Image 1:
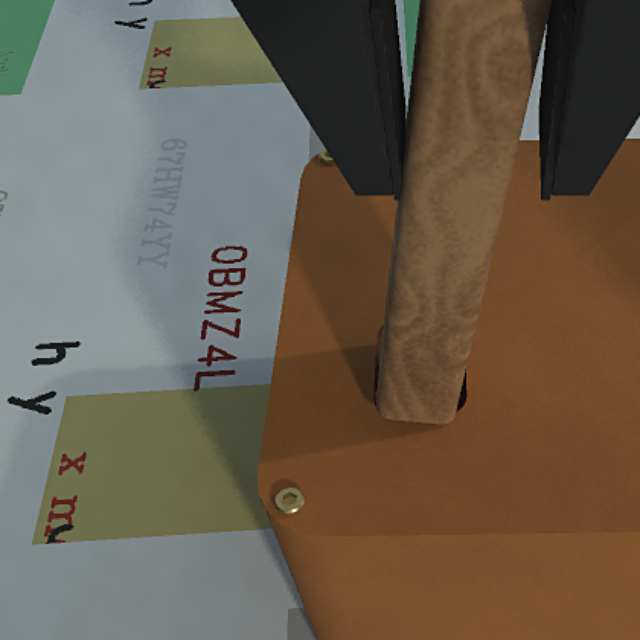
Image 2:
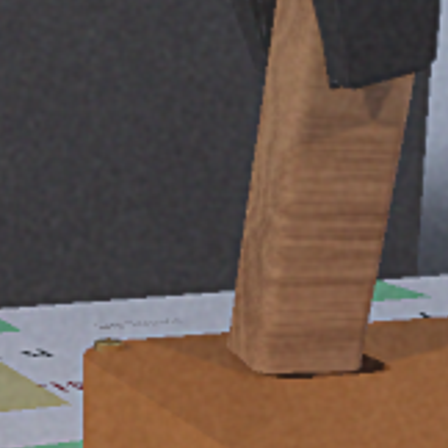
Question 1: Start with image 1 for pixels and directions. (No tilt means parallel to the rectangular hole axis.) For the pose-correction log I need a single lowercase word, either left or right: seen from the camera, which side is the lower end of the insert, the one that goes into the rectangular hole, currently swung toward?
left
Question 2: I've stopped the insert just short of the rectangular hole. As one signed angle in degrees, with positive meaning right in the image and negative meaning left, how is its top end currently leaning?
9.5°
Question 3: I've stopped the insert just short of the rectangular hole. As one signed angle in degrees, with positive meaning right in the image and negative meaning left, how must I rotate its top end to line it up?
-9.5°
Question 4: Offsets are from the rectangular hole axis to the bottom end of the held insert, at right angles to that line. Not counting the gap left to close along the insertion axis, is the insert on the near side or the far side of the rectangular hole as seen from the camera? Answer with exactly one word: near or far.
near
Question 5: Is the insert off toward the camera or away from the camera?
toward the camera
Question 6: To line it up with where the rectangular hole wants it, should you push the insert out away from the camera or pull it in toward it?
Push out
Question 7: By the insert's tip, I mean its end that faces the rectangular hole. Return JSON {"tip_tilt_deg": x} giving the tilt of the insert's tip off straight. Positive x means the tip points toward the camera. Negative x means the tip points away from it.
{"tip_tilt_deg": 1.6}
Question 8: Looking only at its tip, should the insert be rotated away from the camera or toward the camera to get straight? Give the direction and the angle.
Away from the camera, 1.6°
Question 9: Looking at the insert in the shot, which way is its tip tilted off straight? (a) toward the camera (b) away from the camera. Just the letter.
a
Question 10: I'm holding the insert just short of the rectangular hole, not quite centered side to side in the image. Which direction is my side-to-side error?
Leftward.
